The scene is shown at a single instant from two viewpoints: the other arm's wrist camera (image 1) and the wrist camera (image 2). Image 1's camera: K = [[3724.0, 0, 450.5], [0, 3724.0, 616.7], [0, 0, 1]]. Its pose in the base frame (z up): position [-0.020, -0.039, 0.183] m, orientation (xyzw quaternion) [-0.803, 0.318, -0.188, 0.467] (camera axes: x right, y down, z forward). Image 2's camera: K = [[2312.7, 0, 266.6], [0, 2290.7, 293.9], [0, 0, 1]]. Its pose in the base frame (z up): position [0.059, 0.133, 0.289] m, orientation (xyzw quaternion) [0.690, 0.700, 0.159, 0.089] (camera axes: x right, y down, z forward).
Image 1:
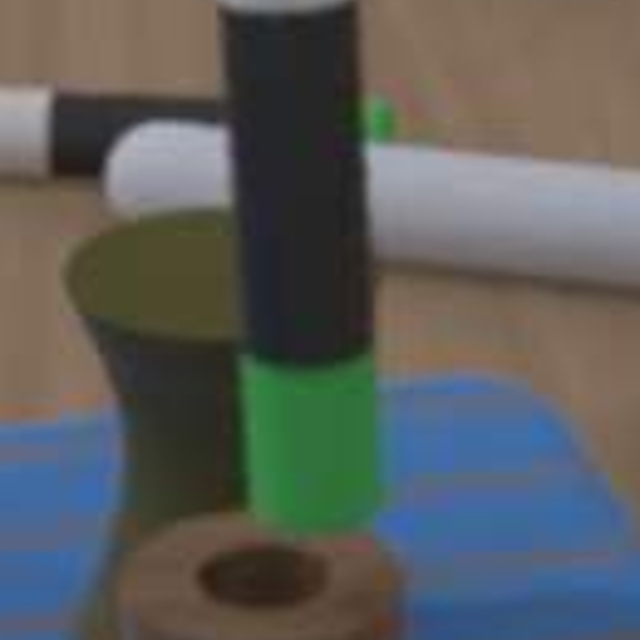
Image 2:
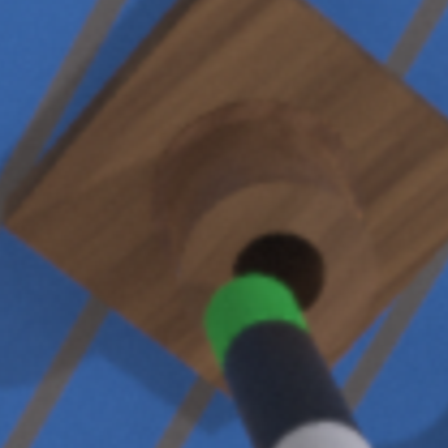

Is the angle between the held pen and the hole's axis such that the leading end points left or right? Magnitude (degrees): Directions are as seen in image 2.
Left, 3.9°
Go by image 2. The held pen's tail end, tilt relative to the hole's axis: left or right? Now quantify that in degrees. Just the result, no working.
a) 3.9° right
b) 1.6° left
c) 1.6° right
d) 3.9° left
a
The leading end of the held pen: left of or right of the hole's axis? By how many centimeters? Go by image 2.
Left, 0.4 cm
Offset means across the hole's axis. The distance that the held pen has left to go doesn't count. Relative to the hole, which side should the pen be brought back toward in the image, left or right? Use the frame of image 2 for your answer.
Right
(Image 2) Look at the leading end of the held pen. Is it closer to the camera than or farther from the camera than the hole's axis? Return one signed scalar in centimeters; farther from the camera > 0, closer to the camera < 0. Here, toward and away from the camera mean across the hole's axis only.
0.1
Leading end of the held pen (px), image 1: (319, 512)
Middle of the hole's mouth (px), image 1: (264, 576)
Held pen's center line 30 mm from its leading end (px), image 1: (297, 152)
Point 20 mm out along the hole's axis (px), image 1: (259, 350)
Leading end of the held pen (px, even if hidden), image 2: (249, 316)
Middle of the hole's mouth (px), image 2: (278, 276)
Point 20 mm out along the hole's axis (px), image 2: (297, 338)
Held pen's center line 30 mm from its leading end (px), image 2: (297, 420)
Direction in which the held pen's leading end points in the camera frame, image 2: [-0.17, -0.35, 0.92]
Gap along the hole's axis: 0.6 cm
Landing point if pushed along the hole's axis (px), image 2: (245, 296)
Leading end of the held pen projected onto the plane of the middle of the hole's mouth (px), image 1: (320, 583)
